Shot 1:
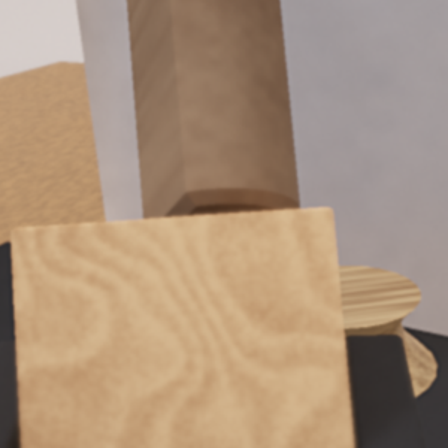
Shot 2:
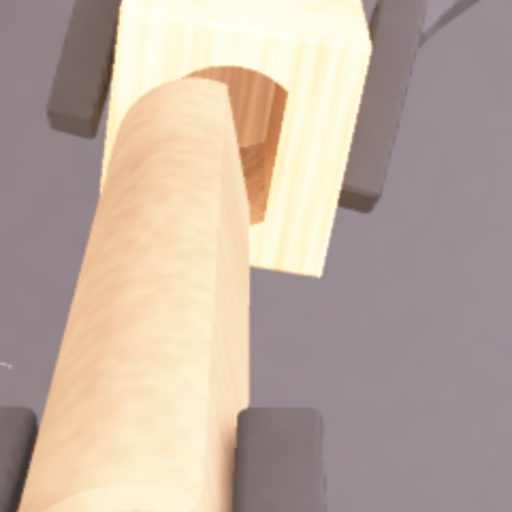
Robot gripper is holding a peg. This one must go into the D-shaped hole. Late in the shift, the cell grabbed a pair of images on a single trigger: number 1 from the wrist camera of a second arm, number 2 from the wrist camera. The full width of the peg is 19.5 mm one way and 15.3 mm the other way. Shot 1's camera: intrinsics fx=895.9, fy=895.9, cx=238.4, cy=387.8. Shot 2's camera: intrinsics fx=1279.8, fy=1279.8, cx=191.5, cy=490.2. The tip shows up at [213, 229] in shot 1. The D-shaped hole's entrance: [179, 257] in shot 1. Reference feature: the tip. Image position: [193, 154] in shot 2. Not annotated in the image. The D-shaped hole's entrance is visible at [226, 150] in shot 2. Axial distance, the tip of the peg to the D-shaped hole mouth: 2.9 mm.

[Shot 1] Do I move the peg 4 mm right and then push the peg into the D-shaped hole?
No. That move goes the wrong way. Roll the peg 20° clockwise, as seen from its rear end. Shift the peg 4 mm left. Then push it straight in.
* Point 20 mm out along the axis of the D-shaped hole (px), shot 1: [167, 81]
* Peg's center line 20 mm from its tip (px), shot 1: [198, 56]
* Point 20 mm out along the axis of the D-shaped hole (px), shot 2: [220, 212]
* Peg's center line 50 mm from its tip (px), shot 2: [171, 354]
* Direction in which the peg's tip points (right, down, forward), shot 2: [0.04, -0.57, 0.82]
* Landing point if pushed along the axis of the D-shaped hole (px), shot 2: [195, 146]
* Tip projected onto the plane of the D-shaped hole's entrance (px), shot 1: [215, 255]
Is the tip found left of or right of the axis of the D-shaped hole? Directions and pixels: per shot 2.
Left
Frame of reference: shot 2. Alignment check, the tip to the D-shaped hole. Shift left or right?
Right
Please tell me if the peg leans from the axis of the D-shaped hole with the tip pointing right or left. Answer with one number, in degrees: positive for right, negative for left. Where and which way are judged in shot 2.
-1
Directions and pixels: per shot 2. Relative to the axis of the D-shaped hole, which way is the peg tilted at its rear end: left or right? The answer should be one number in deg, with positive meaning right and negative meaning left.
+1
